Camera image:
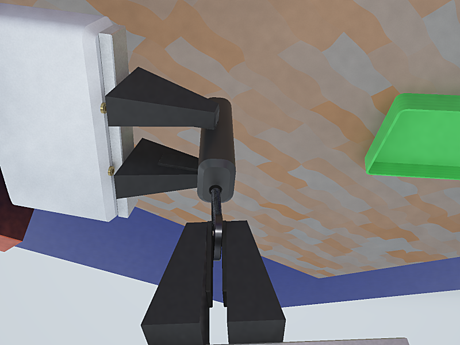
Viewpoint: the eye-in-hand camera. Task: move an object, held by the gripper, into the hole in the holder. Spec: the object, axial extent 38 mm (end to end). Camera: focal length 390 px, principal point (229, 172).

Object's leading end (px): (215, 191)
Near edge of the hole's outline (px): (215, 185)
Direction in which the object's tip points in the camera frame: [-0.05, -0.44, 0.90]
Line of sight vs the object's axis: 29.0°
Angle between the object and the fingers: 15.9°
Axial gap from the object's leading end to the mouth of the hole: 0.4 mm
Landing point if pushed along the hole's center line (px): (215, 191)
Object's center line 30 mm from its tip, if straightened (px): (215, 243)

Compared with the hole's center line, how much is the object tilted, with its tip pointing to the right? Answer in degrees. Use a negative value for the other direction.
-1.5

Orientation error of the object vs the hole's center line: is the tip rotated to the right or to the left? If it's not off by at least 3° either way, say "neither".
neither

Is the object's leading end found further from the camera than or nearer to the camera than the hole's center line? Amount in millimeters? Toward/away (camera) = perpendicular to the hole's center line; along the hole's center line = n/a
Further, 0.3 mm

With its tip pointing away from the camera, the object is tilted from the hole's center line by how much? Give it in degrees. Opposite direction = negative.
8.4

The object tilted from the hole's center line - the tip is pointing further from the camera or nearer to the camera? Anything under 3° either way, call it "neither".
Further
